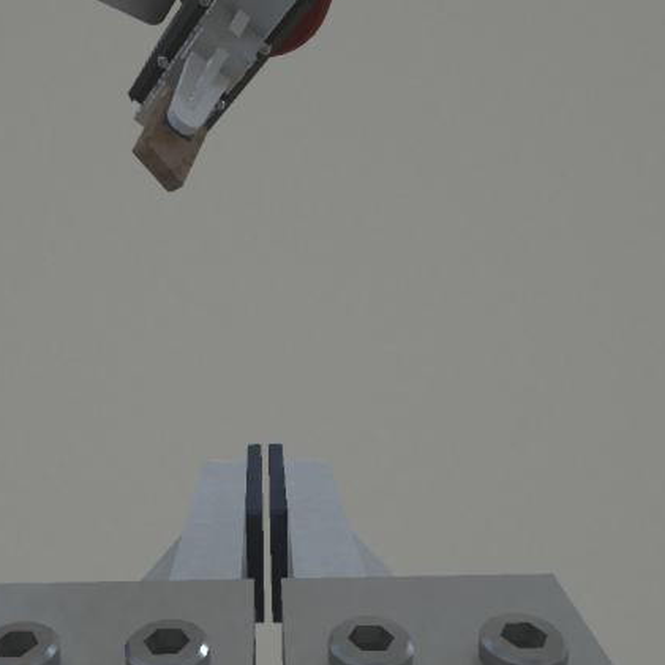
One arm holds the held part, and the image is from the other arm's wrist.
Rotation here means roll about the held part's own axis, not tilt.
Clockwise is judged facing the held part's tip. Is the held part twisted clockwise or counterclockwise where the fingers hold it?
clockwise
